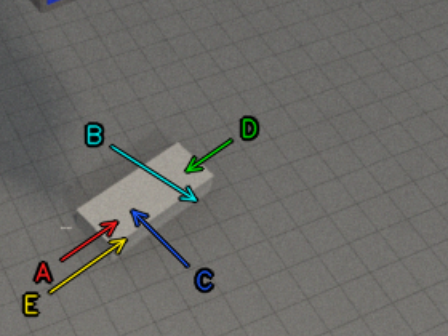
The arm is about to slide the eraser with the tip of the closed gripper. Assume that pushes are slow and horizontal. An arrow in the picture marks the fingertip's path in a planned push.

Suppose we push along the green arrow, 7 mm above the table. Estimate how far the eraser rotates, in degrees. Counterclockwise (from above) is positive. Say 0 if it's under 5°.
0
